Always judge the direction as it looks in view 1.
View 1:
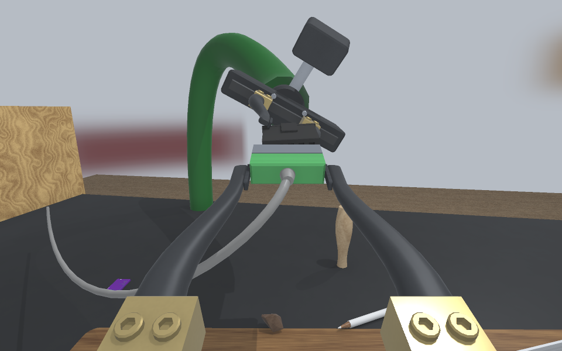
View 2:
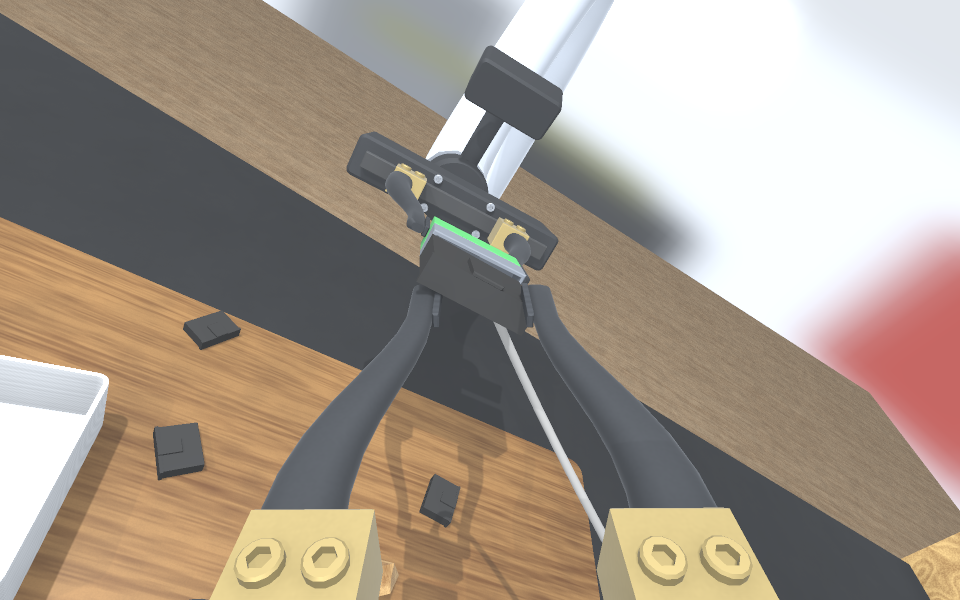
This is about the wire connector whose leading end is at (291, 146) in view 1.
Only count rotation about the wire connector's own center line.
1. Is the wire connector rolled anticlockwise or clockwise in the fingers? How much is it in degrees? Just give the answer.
Anticlockwise, 31°
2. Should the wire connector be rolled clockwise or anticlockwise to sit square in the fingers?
Clockwise
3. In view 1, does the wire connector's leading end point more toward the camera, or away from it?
Toward
